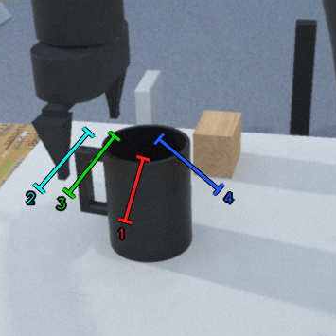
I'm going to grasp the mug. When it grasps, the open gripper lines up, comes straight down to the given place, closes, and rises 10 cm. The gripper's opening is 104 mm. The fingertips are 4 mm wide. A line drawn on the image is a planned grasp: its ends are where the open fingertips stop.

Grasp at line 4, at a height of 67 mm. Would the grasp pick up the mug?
No
